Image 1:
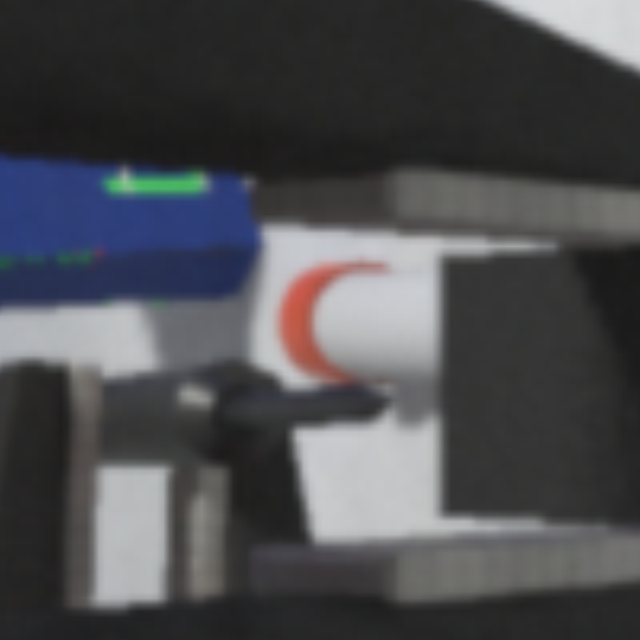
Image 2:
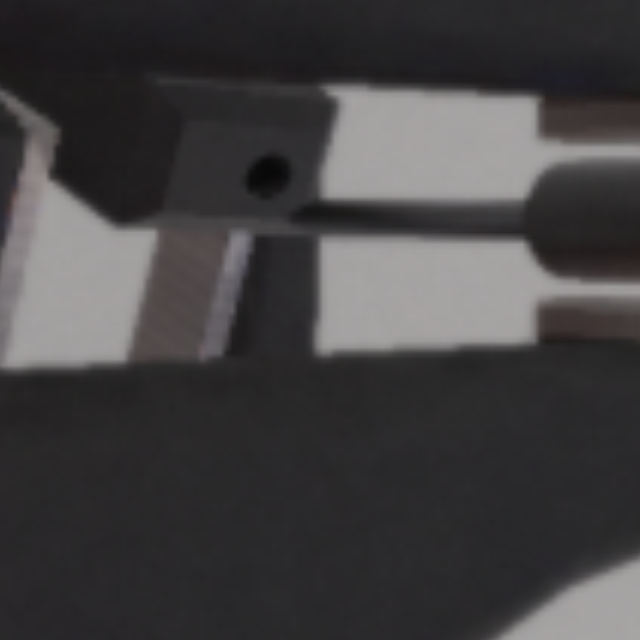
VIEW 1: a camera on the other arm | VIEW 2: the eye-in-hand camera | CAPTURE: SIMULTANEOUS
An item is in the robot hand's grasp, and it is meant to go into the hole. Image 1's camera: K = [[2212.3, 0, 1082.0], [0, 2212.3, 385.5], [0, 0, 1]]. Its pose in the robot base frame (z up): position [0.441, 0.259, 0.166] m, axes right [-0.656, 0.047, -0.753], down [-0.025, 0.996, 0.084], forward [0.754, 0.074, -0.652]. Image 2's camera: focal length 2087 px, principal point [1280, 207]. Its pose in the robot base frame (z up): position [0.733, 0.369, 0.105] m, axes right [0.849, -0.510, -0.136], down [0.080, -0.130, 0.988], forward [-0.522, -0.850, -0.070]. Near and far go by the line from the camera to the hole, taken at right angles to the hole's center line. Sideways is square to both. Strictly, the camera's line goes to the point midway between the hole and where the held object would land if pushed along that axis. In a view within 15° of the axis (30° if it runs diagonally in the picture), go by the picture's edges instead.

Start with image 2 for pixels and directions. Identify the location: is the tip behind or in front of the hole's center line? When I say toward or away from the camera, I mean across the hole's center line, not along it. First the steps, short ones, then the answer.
Image 2: tip at [287, 219], hole at [268, 176]
Image 1: tip at [389, 401], hole at [487, 354]
Let g be the gap along the axis, d the offset away from image 2's camera, and s the offset downward in image 2
s ≈ 1.9 mm
In image 2 it looks 3.0 mm out along the axis: 0.59 g + 0.81 d - 0.01 s = 3.0
In image 1 it looks 3.0 mm across the axis (down is positive): -0.89 d + 0.45 s = 3.0
Solving: g = 8.4 mm, d = -2.4 mm
=> In front
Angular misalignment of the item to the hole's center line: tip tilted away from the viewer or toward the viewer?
Away
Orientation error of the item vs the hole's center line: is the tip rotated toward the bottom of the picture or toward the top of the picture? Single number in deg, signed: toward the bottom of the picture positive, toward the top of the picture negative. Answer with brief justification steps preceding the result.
Tip at [287, 219]
30 mm back along its center line: [521, 220]
If it were straight, that would be at [508, 371]
The difference has a component of 131.3 px toward the top of the picture
At about 14.53 px/mm, that's 131.3 / 14.53 = 9.0 mm
Its tail end leans asin(9.0 / 30) = 17° that way, so its tip points toward the bottom of the picture
=> +17
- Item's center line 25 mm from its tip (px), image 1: [275, 409]
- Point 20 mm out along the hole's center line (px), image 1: [283, 356]
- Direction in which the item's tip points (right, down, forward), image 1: [0.59, -0.03, -0.80]
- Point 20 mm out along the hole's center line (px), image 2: [404, 267]
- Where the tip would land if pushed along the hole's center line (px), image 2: [231, 180]
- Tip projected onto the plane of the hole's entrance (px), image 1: [480, 401]
